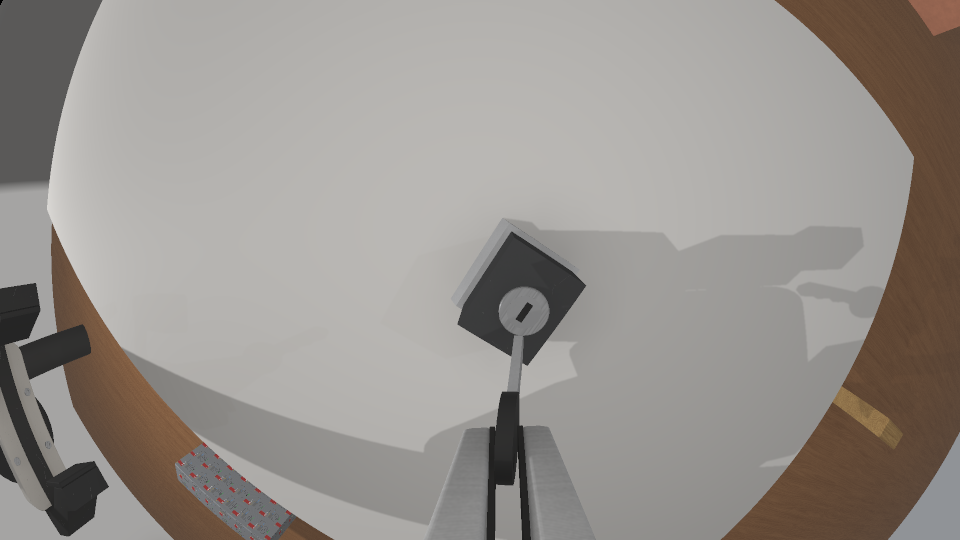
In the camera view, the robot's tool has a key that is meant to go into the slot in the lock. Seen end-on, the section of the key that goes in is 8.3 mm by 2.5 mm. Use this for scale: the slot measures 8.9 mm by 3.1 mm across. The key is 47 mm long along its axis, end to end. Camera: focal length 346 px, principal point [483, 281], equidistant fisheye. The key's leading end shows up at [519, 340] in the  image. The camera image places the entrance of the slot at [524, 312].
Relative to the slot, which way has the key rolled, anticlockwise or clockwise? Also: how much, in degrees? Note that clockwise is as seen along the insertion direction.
Anticlockwise, 35°

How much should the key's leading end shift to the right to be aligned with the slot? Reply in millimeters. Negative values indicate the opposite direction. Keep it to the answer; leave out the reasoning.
3.5

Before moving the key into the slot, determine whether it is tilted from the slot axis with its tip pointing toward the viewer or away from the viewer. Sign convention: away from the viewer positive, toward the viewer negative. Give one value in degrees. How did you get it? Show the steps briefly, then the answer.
Tip at [519, 340]
30 mm back along its center line: [511, 416]
If it were straight, that would be at [526, 393]
The difference has a component of 22.8 px away from the viewer
At about 3.56 px/mm, that's 22.8 / 3.56 = 6.4 mm
Its rear end leans asin(6.4 / 30) = 12° that way, so its tip points toward the viewer
Answer: -12

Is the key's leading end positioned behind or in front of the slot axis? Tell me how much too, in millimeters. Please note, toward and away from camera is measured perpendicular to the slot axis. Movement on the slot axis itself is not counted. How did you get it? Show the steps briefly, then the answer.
Tip at [519, 340], slot at [524, 312]
Gap along the axis ≈ 39.9 mm
Pushed straight in, it lands at [513, 302]
Its miss has a component of 12.2 px toward the viewer
Scale that way ≈ 2.3 px/mm
Offset = 12.2 / 2.3 = 5.3 mm
Answer: In front, 5.3 mm
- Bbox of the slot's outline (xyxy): [515, 301, 533, 322]
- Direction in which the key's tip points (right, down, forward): [0.15, -0.46, 0.88]
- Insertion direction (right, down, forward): [0.04, -0.23, 0.97]
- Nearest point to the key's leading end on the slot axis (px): [533, 353]
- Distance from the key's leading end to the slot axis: 6.4 mm
